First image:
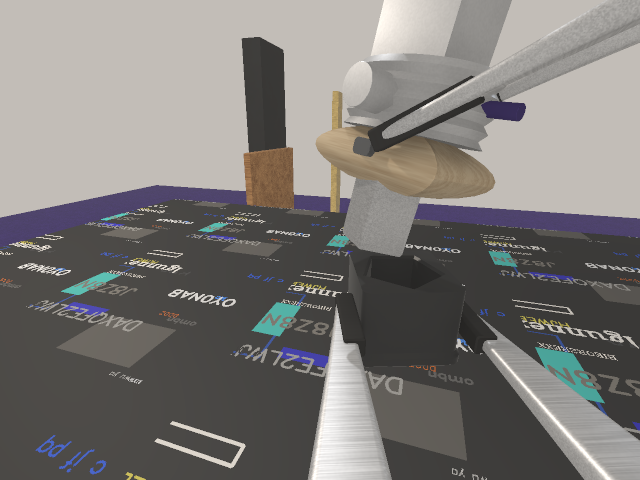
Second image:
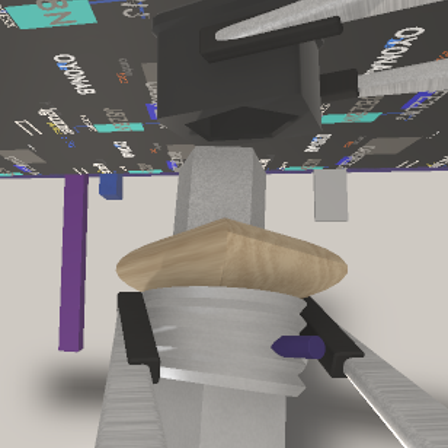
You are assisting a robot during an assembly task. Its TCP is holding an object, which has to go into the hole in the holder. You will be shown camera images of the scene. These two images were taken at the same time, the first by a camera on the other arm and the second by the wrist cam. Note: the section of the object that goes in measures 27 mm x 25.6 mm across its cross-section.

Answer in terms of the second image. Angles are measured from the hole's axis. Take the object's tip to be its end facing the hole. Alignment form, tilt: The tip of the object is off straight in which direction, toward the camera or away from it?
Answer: The tip is off straight by 11° away from the camera.

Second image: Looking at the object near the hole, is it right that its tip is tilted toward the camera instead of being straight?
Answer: No

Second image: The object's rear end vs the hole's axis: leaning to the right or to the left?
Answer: left

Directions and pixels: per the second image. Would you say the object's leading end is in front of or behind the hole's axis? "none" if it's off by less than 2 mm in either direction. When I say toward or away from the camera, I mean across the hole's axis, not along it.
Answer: behind

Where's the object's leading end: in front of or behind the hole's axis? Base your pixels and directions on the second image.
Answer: behind
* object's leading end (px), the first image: [374, 243]
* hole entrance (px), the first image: [400, 268]
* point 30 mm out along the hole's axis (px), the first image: [408, 193]
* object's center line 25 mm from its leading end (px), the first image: [392, 183]
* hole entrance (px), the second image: [241, 126]
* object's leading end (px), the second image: [222, 162]
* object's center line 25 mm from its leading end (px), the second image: [217, 240]
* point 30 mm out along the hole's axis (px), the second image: [244, 231]
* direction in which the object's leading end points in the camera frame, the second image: [0.13, -0.95, 0.29]
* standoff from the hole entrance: 7.5 mm
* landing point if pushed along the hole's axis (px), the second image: [222, 138]
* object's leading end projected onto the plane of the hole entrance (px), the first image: [373, 260]

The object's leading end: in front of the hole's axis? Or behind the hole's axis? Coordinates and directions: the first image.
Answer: behind

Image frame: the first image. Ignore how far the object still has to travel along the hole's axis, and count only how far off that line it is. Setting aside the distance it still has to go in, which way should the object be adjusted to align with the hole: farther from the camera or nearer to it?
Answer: Nearer
